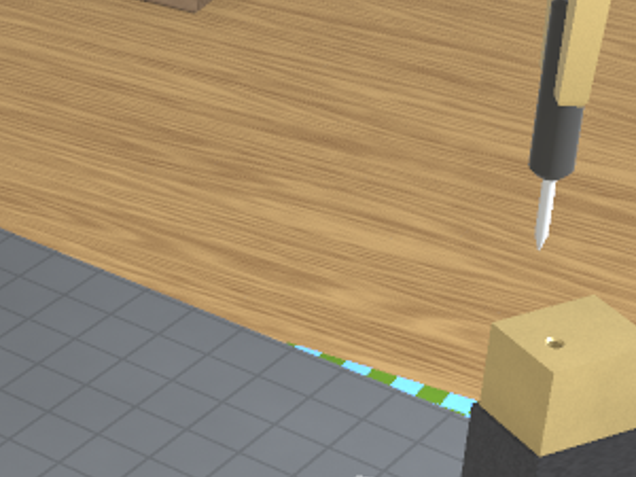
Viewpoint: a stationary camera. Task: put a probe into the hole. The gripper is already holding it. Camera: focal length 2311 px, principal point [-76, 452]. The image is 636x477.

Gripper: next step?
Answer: Move the probe 0.0075 m right and 0.0069 m towards the camera. Then guide it straight in.
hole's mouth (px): [554, 343]
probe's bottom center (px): [538, 250]
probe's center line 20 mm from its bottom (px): [549, 180]
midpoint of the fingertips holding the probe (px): [562, 89]
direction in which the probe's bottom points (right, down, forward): [0.03, 0.81, 0.59]
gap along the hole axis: 0.0220 m
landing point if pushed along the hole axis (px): [526, 324]
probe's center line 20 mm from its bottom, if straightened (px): [550, 180]
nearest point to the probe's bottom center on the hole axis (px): [567, 268]
